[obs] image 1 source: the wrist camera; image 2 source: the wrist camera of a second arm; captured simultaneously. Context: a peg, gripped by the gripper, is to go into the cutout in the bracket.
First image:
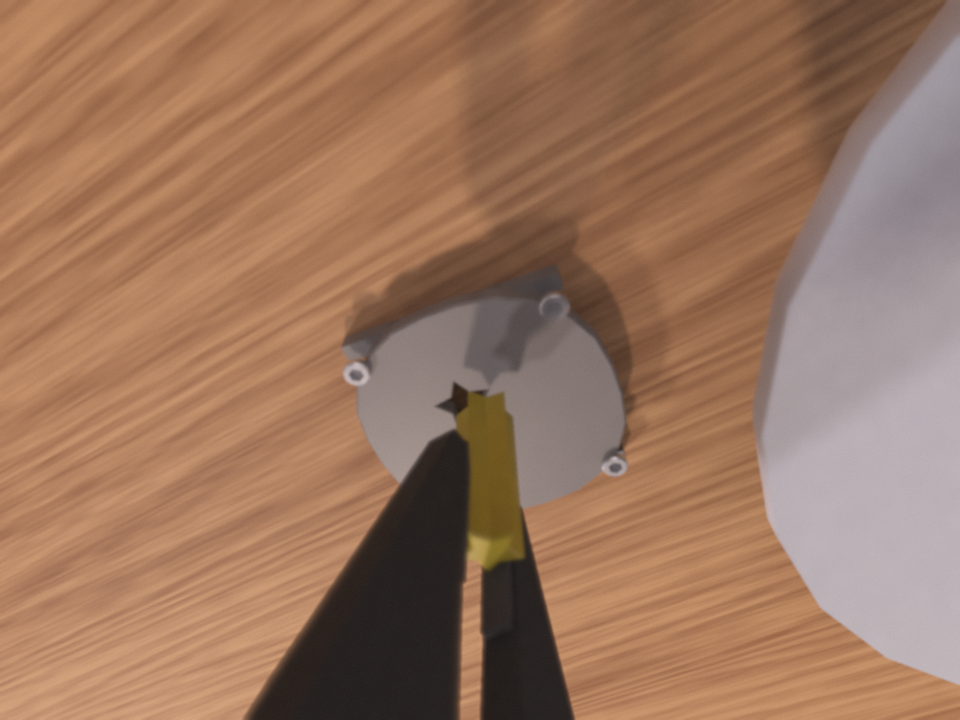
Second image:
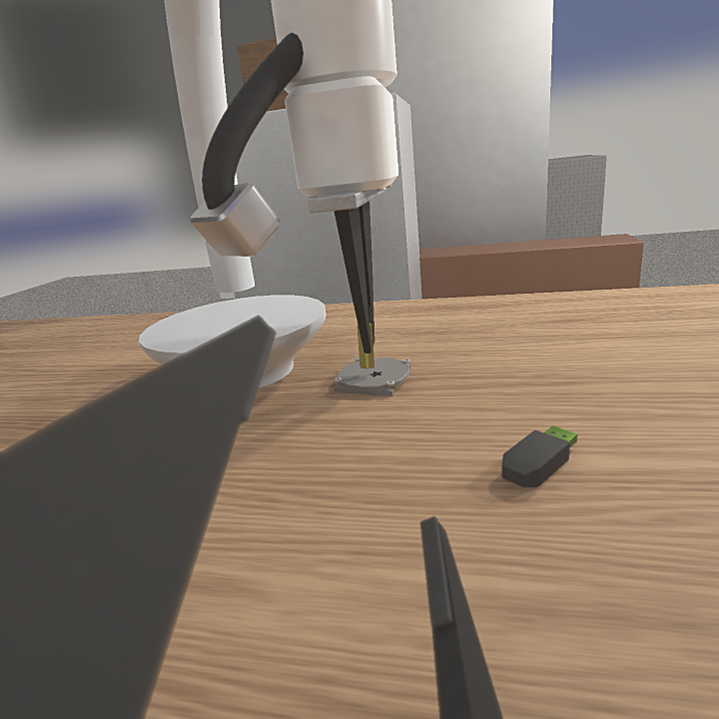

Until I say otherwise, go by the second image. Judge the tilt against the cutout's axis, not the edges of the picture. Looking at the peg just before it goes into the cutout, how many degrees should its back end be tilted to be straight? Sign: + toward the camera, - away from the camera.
+6°
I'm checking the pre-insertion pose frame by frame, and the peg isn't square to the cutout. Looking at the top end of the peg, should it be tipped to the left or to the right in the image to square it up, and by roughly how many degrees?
To the left, about 2°
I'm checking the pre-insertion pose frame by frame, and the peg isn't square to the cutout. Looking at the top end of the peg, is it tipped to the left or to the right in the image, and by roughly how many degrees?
To the right, about 2°
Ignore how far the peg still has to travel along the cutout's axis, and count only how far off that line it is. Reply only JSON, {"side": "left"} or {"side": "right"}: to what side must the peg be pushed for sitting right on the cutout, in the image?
{"side": "right"}
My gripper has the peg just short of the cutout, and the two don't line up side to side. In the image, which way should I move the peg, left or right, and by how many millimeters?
Right, 5 mm
